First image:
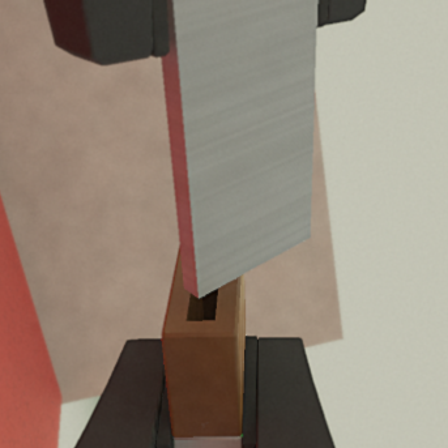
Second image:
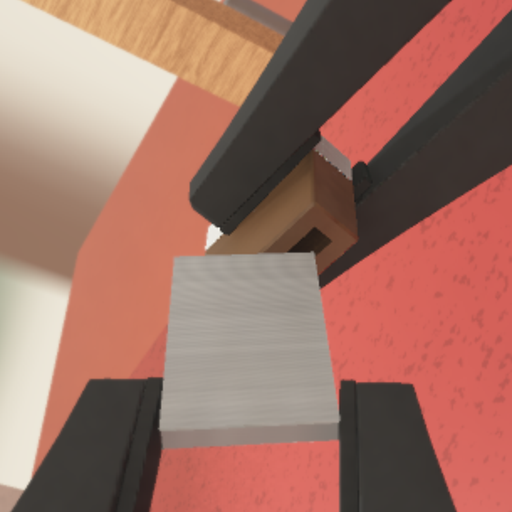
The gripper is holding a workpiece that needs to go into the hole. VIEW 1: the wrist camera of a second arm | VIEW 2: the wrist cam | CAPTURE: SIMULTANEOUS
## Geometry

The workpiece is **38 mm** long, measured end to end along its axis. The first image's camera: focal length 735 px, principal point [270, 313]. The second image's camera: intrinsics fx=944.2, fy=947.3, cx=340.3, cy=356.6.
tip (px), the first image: [250, 263]
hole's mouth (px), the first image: [206, 278]
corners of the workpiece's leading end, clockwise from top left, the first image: [184, 289], [295, 230], [310, 238], [198, 299]
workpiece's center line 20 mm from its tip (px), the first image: [245, 116]
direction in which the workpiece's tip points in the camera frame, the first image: [0.01, 0.78, 0.62]
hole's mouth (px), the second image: [275, 277]
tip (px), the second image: [244, 262]
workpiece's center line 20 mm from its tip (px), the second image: [247, 342]
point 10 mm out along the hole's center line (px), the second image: [274, 318]
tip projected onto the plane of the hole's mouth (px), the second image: [245, 254]
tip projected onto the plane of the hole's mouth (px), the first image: [250, 277]
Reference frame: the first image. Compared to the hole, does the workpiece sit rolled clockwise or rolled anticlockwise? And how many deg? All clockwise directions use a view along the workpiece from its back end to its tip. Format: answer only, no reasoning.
46.8° clockwise
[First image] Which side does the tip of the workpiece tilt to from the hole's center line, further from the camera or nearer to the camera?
further
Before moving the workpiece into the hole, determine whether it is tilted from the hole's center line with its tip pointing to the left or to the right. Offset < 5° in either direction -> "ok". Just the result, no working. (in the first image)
ok
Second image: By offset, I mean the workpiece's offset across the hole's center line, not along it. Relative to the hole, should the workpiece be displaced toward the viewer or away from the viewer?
Away from the viewer
